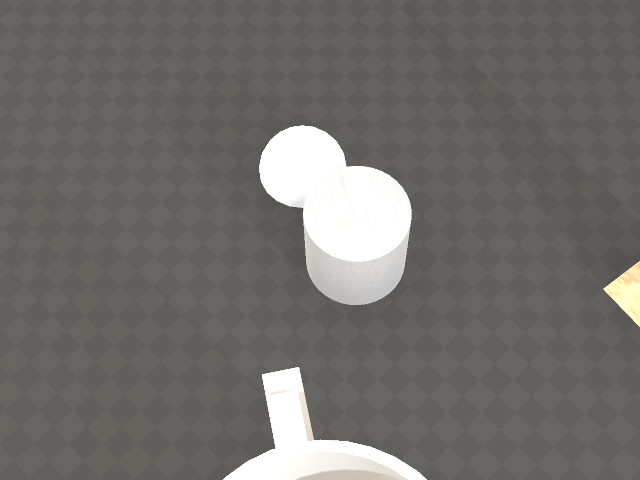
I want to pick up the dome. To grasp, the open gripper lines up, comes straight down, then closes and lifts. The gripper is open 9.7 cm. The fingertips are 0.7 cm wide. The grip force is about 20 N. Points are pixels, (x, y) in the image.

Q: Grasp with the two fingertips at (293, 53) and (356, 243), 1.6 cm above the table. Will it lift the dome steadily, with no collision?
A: No.
